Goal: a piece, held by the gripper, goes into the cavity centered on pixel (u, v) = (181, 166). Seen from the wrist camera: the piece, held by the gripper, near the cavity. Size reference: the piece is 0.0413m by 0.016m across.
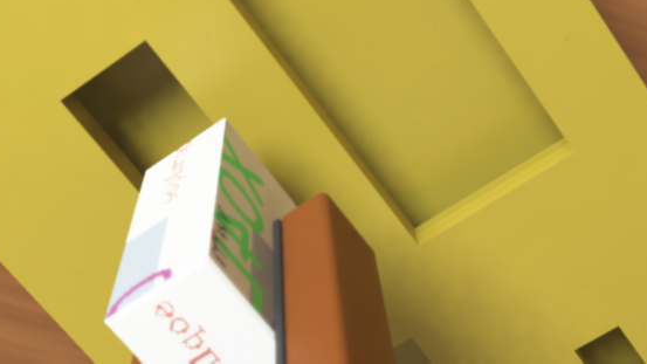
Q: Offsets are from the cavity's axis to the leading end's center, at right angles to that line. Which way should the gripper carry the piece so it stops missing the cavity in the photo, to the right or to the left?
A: It should carry it to the left.
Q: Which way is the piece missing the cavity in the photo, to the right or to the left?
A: It's missing it to the right.
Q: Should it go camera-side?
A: Yes.
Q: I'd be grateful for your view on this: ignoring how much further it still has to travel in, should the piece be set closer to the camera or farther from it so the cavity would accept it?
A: closer
